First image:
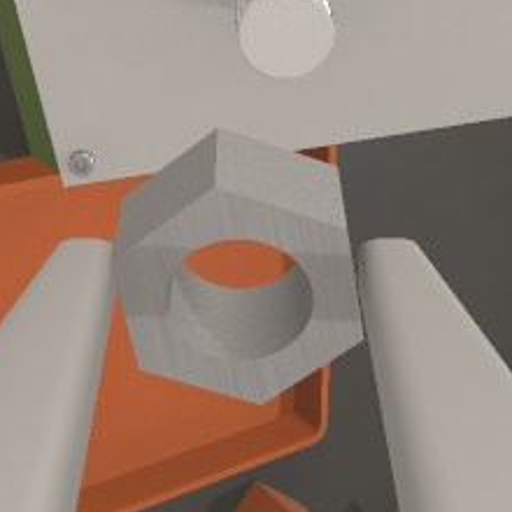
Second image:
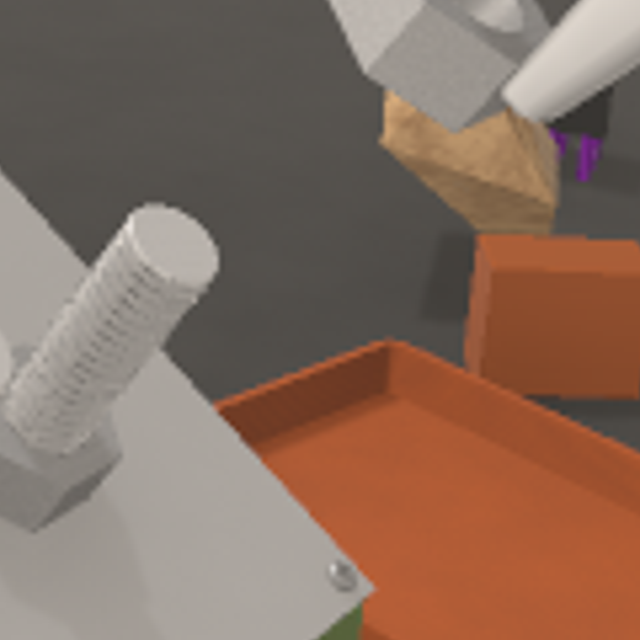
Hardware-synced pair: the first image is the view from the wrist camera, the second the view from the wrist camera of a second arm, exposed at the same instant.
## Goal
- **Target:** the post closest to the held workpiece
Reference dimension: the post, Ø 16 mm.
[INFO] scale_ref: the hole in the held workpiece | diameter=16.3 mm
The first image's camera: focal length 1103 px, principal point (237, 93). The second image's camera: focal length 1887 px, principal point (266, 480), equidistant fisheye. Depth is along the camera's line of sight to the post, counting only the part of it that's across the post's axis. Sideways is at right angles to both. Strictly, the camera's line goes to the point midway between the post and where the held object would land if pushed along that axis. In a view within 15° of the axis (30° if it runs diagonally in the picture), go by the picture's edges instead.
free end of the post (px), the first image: (285, 35)
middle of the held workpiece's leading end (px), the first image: (240, 233)
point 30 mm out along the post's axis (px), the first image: (295, 112)
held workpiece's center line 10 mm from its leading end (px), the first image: (239, 282)
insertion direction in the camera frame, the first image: [0.00, -0.39, 0.92]
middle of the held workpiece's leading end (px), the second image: (414, 56)
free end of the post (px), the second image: (175, 242)
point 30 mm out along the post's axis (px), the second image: (279, 106)
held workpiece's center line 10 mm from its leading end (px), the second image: (459, 6)
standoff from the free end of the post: 47.0 mm
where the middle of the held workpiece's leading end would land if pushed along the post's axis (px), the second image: (240, 270)
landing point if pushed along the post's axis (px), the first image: (239, 85)

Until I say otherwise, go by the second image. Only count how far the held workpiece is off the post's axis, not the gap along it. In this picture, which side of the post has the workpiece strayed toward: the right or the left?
It has strayed toward the right.

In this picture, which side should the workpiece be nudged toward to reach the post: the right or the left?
It should be nudged toward the left.

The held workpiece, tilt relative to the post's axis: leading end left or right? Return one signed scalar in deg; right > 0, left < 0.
-2

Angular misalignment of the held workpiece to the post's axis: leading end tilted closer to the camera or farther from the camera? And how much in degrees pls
closer, 3°

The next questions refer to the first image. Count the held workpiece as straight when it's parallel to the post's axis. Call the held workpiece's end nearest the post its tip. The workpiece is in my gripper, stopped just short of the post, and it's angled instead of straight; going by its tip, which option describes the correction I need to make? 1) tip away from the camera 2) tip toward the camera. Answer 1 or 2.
1

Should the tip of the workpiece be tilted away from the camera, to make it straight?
Yes
